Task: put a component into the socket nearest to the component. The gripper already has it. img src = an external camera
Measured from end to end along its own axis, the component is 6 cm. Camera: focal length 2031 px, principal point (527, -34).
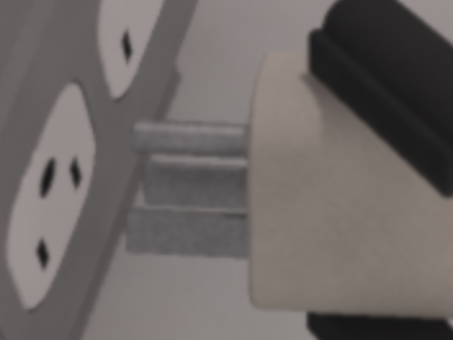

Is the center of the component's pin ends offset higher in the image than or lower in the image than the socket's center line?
Higher
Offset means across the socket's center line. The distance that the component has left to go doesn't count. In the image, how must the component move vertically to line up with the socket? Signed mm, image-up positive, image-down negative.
-5.6 mm
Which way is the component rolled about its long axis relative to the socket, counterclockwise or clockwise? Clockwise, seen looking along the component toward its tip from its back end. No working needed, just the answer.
Clockwise
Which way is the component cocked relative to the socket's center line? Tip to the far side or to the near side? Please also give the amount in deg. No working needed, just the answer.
Near side, 3°
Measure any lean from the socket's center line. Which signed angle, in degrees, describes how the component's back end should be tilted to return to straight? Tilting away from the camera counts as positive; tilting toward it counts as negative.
-3°
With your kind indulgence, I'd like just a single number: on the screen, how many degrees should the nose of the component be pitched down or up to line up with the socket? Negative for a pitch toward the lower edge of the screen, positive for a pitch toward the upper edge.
+11°
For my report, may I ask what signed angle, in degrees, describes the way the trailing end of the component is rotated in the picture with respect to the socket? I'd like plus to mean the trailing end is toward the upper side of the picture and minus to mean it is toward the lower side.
+11°
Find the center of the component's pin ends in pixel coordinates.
(133, 173)
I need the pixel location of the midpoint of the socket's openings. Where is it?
(54, 197)
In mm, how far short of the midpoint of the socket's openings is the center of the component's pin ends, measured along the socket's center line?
9.2 mm
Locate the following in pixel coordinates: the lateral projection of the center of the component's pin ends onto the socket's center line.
(118, 213)
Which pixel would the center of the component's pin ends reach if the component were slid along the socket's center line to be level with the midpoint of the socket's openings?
(70, 158)
